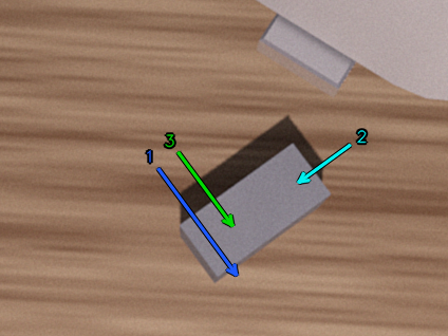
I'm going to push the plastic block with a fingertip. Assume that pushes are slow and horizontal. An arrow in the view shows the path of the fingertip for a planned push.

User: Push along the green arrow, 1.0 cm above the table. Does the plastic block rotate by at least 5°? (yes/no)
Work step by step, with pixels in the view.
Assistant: The push goes from [178, 153] to [232, 225].
In the view, it goes mostly down.
The center of mass is at [252, 216].
The push's line passes left of the center of mass.
Pushing down, left of the center of mass, turns it counterclockwise.
Answer: yes
